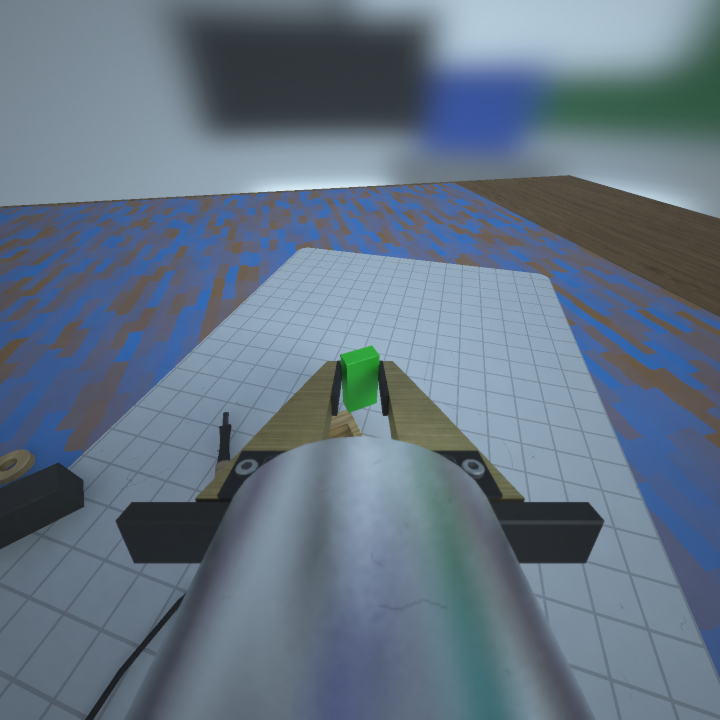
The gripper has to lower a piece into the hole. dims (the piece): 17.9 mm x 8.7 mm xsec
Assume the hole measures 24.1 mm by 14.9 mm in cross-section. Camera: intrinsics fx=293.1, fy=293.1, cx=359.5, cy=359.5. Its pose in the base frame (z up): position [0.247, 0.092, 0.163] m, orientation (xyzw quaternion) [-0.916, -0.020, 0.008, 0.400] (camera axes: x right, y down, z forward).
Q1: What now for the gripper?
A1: Shift the piece 16.7 mm left and 12.4 mm towards the camera. Then push it straight in.
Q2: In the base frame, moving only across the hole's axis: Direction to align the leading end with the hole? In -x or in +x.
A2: -x
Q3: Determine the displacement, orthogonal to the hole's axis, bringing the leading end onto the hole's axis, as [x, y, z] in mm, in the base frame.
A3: [-15.1, -14.3, 0.0]
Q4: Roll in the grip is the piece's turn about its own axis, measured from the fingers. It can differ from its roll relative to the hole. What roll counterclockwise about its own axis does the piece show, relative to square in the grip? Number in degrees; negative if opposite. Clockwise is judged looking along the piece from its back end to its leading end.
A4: 24
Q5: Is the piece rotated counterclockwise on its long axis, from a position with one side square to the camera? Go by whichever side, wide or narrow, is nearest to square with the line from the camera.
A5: Yes
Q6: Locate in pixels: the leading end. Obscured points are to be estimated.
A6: (359, 402)
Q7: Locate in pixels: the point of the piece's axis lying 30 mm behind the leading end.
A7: (359, 366)
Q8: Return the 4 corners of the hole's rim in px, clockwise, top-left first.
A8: (310, 436), (347, 423), (357, 442), (318, 457)
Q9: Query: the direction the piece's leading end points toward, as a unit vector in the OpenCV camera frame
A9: [0.00, 0.73, 0.68]
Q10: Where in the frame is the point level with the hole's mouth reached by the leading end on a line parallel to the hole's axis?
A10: (359, 420)
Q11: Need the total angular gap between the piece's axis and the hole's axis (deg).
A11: 0°
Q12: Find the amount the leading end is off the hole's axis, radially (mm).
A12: 20.8 mm
